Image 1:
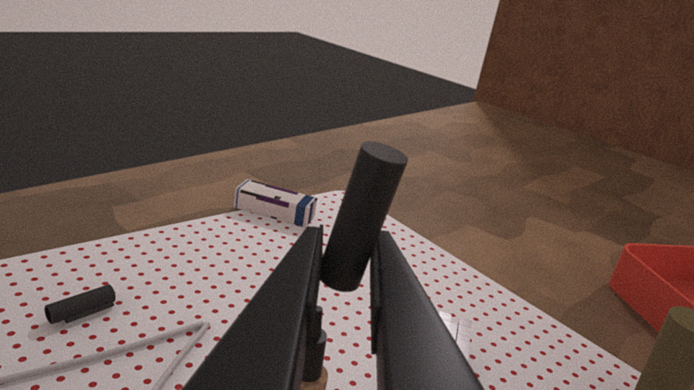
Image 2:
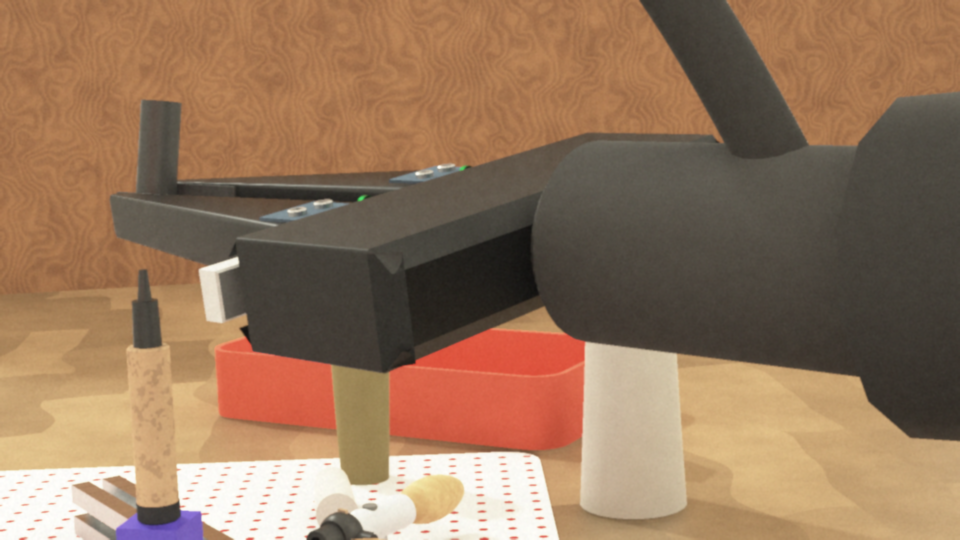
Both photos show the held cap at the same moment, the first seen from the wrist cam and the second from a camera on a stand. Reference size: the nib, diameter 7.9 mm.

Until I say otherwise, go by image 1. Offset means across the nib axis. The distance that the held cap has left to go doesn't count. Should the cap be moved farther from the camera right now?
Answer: Yes
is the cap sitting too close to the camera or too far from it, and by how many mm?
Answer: too close to the camera, 1.3 mm
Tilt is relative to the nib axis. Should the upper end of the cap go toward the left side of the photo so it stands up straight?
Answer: Yes
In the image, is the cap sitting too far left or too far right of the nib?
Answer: Right
